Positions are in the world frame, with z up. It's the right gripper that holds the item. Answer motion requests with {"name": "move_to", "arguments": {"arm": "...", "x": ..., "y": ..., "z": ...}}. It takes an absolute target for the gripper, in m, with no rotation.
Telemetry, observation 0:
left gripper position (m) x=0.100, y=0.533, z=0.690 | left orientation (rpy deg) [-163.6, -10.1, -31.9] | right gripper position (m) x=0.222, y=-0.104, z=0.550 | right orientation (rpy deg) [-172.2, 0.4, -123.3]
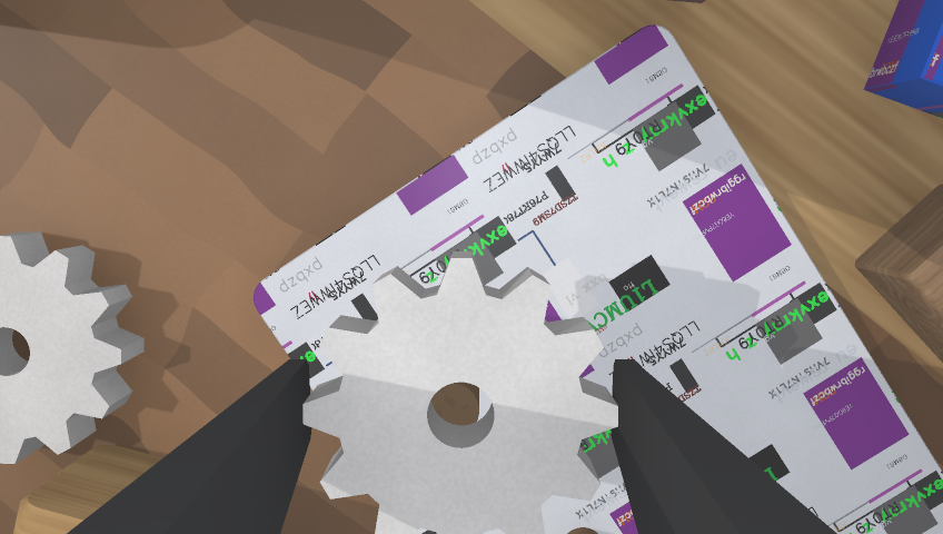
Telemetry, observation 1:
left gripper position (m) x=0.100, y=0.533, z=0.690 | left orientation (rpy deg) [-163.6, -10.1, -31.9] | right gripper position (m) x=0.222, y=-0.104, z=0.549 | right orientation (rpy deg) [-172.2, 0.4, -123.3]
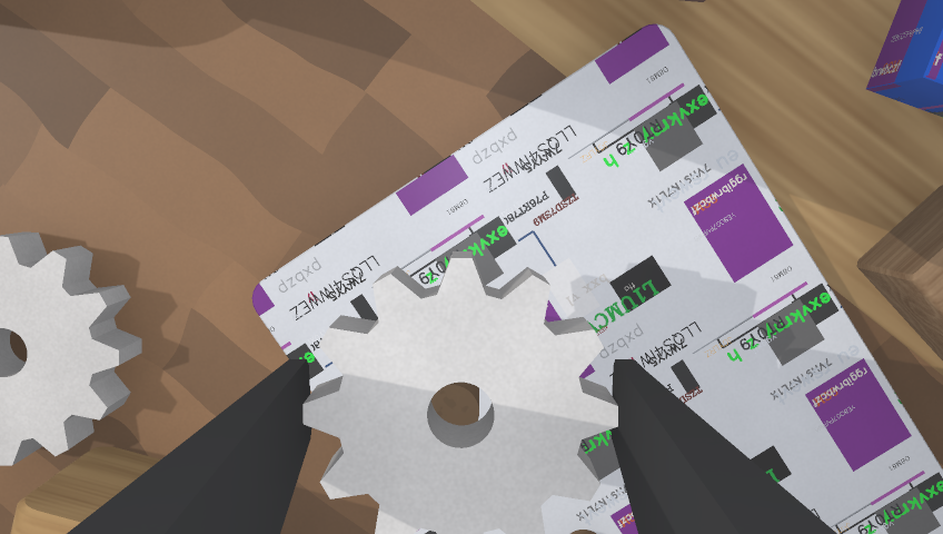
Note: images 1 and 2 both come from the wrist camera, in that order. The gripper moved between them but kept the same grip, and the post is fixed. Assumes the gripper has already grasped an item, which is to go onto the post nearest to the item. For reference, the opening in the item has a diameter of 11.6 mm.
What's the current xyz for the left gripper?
x=0.100, y=0.533, z=0.690
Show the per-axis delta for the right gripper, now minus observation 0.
x=0.000, y=0.000, z=-0.001
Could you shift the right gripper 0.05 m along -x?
{"name": "move_to", "arguments": {"arm": "right", "x": 0.172, "y": -0.104, "z": 0.549}}
